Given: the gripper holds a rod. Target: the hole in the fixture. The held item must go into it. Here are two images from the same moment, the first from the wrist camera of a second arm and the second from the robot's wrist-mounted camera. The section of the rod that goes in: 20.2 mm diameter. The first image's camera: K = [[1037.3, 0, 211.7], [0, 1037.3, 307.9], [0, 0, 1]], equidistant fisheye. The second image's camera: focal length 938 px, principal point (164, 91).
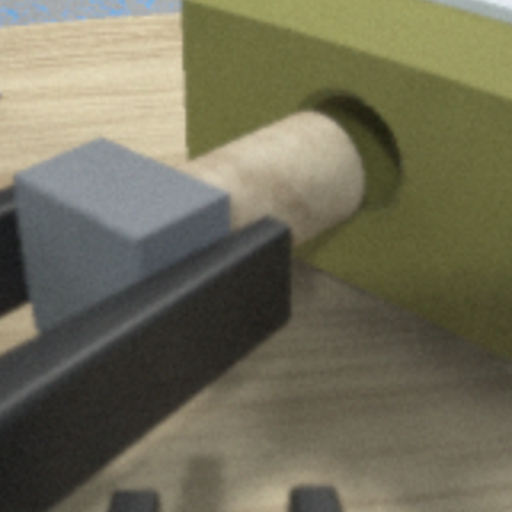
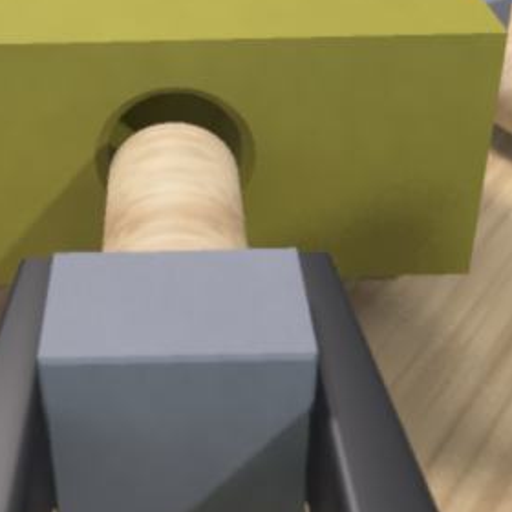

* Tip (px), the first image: (318, 167)
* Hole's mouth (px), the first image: (344, 158)
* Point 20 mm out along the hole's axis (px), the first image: (269, 196)
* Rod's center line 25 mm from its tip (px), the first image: (217, 218)
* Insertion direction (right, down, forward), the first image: [0.71, -0.41, 0.57]
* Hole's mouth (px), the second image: (175, 158)
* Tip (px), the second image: (173, 178)
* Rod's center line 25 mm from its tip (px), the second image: (175, 283)
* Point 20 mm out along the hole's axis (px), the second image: (177, 232)
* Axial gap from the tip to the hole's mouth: 7.0 mm
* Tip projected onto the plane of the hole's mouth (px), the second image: (173, 154)
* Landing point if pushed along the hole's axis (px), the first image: (343, 154)
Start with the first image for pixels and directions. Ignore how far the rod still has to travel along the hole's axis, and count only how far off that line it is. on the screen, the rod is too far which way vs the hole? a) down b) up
b
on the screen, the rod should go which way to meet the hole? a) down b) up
a
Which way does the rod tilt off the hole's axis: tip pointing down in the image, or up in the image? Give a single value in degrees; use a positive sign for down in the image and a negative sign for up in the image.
0
